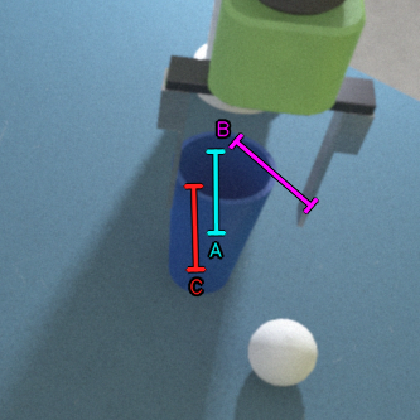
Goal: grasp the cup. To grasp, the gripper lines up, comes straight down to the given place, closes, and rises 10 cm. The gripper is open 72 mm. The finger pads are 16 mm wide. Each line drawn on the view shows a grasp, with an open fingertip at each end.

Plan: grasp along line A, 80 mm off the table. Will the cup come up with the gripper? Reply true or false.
true
